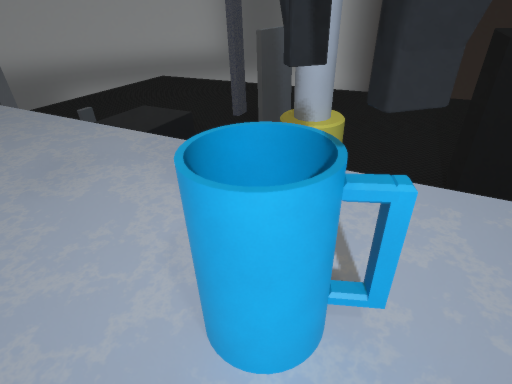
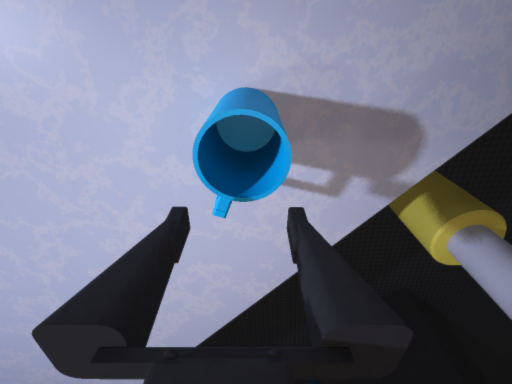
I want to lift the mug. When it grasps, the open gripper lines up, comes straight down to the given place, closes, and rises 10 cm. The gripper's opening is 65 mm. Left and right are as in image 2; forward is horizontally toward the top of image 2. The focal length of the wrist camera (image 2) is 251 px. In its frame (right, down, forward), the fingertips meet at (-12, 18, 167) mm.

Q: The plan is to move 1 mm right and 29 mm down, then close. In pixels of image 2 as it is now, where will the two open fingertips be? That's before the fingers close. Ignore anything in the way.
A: (199, 196) and (284, 197)

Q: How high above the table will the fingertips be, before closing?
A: 99 mm

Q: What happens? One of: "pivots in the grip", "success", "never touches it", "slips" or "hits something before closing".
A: slips

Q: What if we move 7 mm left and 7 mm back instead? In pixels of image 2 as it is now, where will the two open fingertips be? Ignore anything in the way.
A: (180, 226) and (276, 226)

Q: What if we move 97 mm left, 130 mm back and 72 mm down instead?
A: (134, 273) and (190, 273)
